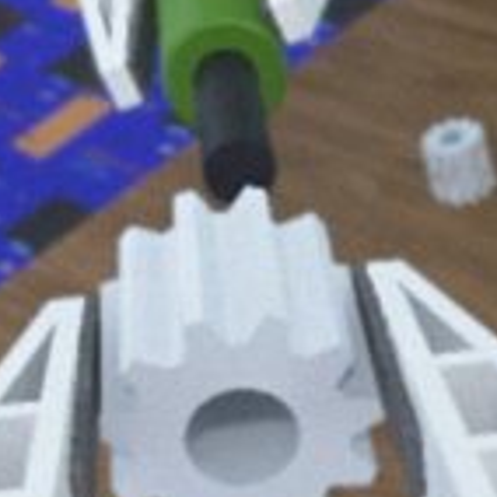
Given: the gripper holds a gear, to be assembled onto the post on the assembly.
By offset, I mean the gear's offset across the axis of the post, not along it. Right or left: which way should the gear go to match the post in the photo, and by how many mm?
Right, 3 mm
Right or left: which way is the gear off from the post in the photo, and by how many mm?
Left, 3 mm
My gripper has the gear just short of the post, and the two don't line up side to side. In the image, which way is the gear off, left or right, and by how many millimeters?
Left, 3 mm
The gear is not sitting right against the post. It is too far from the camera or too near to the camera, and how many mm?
Too near to the camera, by 1 mm.
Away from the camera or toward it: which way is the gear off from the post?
toward
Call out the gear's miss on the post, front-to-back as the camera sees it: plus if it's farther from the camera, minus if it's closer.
-1 mm
